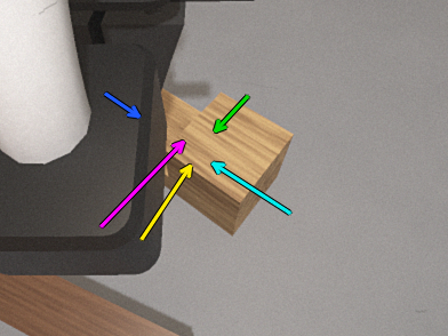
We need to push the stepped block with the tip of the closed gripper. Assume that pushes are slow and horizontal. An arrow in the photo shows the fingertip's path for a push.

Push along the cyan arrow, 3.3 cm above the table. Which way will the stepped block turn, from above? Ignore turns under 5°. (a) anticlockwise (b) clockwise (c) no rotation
b
